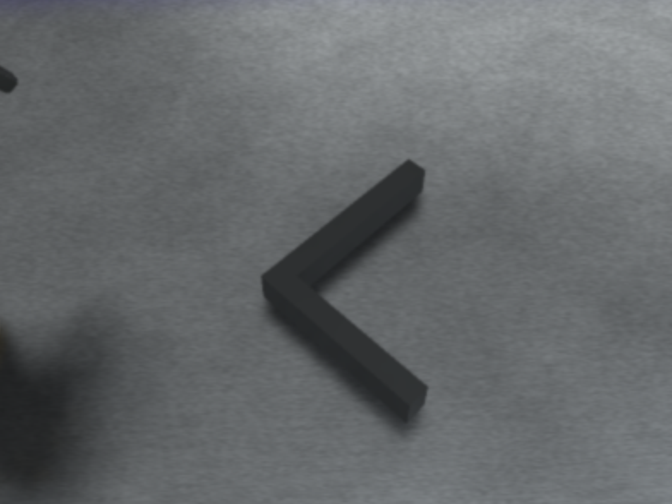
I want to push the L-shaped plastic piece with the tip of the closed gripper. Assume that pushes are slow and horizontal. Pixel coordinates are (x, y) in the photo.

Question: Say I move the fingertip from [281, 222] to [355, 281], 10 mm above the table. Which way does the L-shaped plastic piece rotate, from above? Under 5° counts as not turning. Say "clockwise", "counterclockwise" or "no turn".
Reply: no turn
